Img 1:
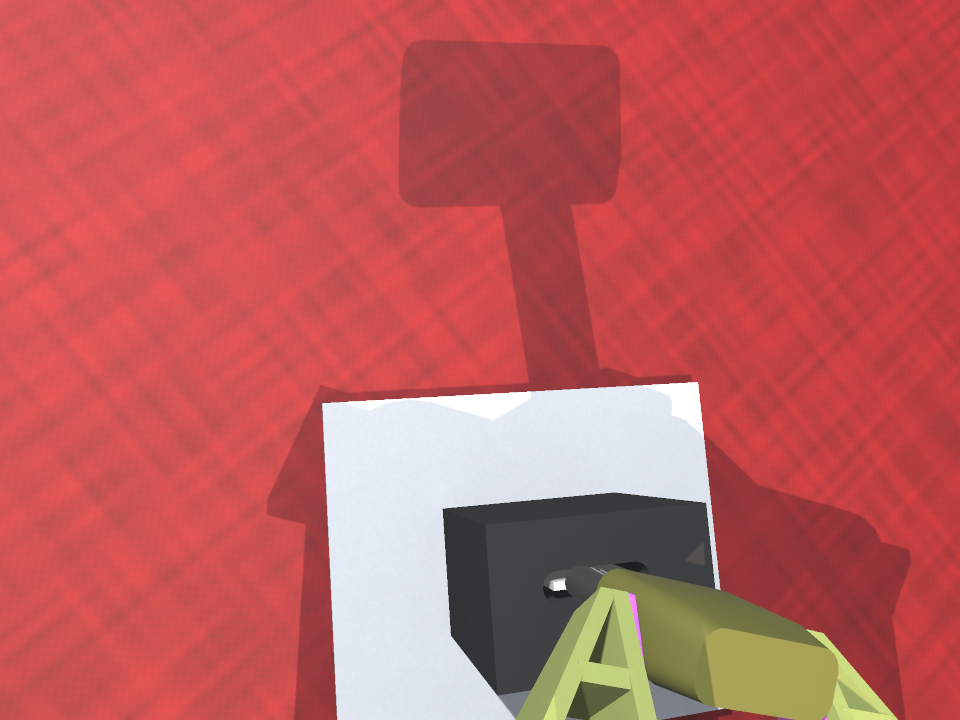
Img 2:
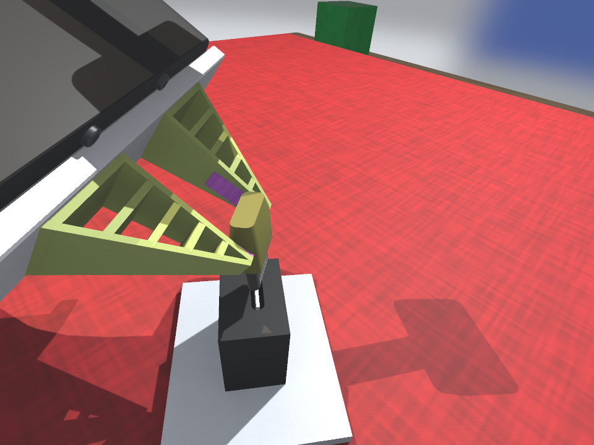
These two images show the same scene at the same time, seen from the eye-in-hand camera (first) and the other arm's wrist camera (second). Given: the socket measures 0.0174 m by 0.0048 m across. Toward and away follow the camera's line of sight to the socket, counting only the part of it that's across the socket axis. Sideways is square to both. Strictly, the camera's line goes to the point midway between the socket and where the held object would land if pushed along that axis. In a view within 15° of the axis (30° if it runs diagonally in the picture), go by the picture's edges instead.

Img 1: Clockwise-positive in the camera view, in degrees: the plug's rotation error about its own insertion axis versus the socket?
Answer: 18°
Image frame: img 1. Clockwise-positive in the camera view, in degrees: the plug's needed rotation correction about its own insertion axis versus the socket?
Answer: -18°
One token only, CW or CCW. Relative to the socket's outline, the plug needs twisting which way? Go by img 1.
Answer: CCW
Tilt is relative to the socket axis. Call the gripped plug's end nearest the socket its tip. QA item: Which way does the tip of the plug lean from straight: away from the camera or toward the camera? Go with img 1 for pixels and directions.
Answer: The tip leans 6° toward the camera.
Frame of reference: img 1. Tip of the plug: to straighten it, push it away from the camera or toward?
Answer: Away
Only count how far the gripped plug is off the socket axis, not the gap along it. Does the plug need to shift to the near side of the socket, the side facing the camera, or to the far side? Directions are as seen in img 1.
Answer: far
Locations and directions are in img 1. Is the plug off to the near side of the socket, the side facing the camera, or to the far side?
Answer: near
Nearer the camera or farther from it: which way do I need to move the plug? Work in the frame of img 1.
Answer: Farther from it.
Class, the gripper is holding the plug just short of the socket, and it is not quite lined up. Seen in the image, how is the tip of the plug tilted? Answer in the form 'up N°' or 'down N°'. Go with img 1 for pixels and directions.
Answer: up 4°
